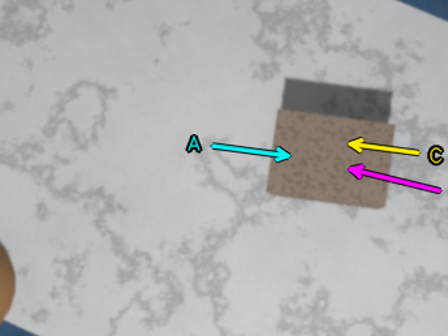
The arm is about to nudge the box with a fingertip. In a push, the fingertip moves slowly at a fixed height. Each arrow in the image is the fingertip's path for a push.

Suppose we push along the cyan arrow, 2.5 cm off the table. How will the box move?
It slides along with almost no turn.

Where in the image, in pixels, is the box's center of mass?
(330, 161)

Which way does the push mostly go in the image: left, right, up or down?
right

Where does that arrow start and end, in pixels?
From (213, 145) to (287, 155)
